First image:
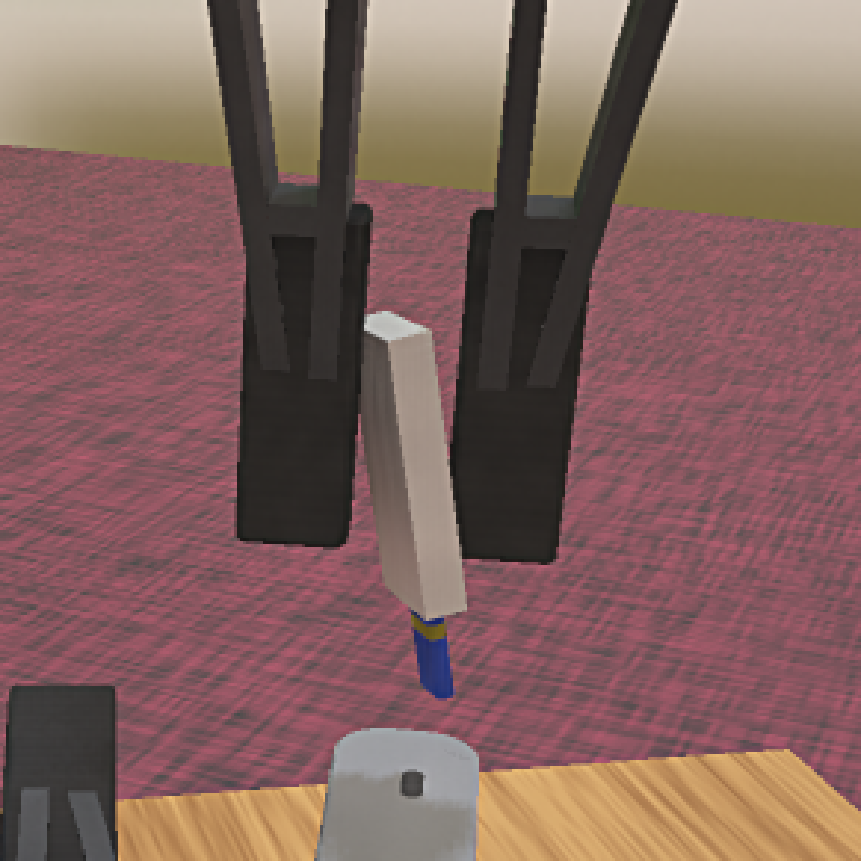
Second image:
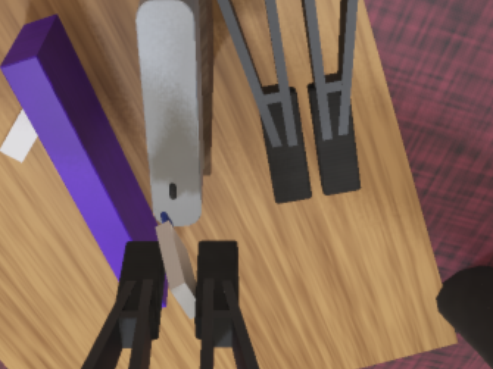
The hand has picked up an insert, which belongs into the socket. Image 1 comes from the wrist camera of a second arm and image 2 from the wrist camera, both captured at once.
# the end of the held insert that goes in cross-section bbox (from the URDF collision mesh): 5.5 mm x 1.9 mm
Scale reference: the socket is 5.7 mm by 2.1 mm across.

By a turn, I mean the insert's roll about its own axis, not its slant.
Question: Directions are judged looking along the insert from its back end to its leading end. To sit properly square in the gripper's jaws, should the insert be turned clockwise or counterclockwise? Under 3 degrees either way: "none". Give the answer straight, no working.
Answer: clockwise
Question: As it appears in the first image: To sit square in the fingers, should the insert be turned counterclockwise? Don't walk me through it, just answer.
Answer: no
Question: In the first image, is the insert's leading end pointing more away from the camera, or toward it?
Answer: away
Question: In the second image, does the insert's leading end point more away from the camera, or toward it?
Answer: away
